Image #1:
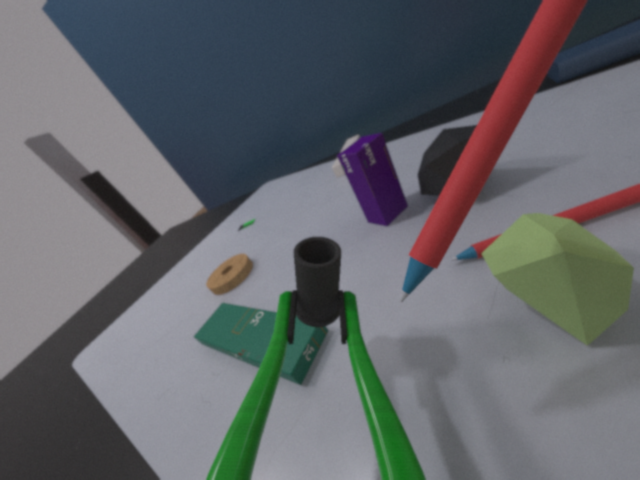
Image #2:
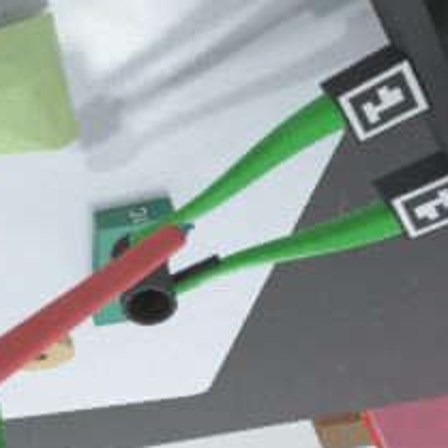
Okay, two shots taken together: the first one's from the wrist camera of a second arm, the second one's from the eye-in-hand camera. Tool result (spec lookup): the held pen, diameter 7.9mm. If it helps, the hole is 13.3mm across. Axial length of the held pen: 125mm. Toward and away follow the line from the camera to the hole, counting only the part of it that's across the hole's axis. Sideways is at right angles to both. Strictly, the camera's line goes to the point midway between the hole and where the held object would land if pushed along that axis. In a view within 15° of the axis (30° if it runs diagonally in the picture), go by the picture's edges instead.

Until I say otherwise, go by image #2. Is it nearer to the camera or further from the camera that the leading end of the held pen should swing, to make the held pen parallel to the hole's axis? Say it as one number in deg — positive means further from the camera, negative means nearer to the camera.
-18

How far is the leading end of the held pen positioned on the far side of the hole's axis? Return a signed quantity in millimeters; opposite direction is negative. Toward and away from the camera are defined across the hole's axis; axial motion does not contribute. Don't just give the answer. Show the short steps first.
Image #2: leading end at (192, 222), hole at (149, 306)
Image #1: leading end at (400, 301), hole at (317, 250)
Let g be the gap along the axis, d the offset away from image #2's camera, and s the offset to the right in image #2
s ≈ 17.4 mm
In image #2 it looks -21.9 mm out along the axis: 0.63 g + 0.78 d - 0.05 s = -21.9
In image #1 it looks 22.5 mm across the axis (right is positive): -0.95 d - 0.31 s = 22.5
Solving: g = 3.0 mm, d = -29.4 mm
Final answer: -29.4

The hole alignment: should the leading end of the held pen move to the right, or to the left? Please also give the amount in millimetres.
Left, 17.4 mm

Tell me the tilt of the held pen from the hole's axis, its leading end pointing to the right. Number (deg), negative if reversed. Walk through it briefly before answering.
Leading end at (192, 222)
50 mm back along its center line: (96, 291)
If it were straight, that would be at (232, 337)
The difference has a component of 120.6 px to the left
At about 4.79 px/mm, that's 120.6 / 4.79 = 25.2 mm
Its tail end leans asin(25.2 / 50) = 30° that way, so its leading end points to the right
Final answer: 30
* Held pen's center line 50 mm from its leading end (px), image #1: (498, 121)
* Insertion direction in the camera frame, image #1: [0.00, 0.79, 0.61]
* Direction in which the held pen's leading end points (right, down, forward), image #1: [-0.41, 0.89, 0.18]
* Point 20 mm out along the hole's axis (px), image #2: (156, 347)
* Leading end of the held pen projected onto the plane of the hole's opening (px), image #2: (190, 217)
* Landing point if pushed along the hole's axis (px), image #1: (398, 308)

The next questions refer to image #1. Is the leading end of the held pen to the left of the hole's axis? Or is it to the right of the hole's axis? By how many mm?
Right, 27.0 mm

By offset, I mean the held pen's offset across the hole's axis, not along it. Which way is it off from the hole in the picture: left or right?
Right
